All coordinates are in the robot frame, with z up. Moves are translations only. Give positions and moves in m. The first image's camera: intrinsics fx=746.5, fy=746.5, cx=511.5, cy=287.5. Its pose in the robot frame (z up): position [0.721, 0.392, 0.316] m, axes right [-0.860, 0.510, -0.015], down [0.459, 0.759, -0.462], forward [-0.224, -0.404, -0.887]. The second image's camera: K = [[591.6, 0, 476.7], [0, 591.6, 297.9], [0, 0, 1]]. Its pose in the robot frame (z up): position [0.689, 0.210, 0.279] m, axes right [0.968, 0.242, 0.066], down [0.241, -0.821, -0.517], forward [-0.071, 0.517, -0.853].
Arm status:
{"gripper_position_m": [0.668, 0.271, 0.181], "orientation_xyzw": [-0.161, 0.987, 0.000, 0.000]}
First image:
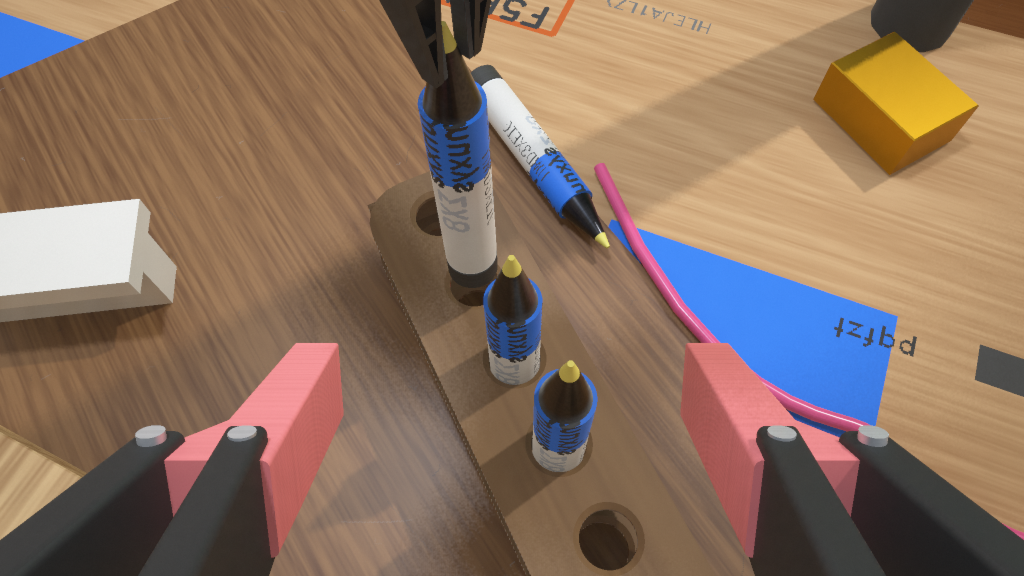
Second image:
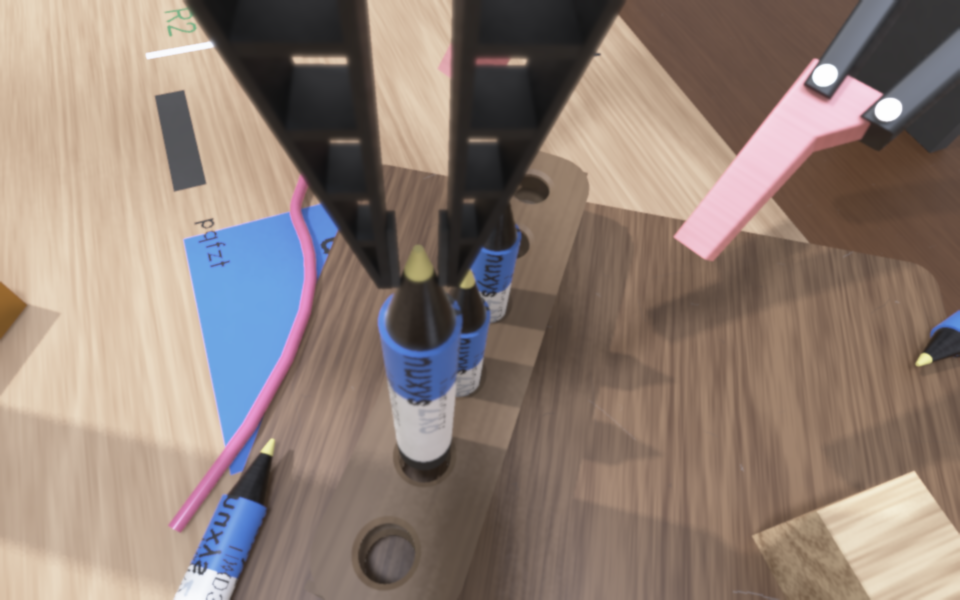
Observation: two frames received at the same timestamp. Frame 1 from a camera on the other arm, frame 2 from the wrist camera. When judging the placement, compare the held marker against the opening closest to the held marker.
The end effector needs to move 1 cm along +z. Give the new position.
[0.668, 0.271, 0.191]

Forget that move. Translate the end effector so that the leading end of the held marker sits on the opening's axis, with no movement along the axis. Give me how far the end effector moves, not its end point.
[0.000, 0.000, 0.000]
